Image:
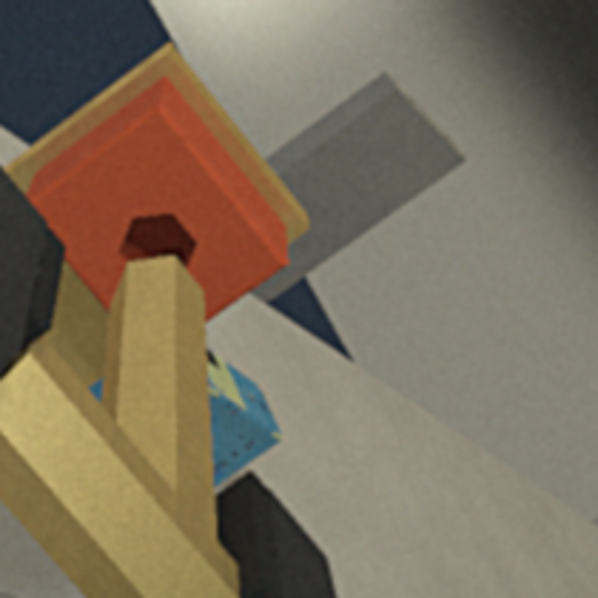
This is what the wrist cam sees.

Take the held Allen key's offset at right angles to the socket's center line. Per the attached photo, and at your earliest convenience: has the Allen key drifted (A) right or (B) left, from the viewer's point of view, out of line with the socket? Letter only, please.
A
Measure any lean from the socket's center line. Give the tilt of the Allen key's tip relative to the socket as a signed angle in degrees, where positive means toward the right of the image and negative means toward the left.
-3°
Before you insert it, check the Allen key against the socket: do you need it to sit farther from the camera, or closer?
Farther
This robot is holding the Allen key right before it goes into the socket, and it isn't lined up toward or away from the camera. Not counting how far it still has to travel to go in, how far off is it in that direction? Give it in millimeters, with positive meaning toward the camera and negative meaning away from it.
+8.6 mm
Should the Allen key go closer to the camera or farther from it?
Farther
